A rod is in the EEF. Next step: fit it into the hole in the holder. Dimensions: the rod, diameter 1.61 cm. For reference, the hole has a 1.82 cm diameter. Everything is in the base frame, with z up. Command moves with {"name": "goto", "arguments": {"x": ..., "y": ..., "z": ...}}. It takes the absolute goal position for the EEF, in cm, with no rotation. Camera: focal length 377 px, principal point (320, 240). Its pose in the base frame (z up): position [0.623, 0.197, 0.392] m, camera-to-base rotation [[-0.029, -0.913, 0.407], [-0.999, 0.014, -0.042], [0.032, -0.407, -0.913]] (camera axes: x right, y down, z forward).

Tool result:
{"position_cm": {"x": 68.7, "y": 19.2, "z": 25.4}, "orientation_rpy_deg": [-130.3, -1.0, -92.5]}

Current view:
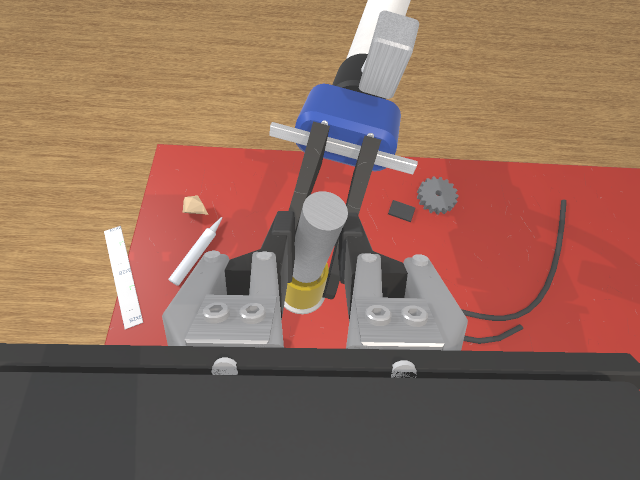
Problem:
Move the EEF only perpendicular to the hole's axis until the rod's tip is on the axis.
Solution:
{"name": "goto", "arguments": {"x": 68.9, "y": 19.2, "z": 25.4}}
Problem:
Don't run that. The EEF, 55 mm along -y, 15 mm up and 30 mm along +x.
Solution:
{"name": "goto", "arguments": {"x": 71.7, "y": 13.7, "z": 26.9}}
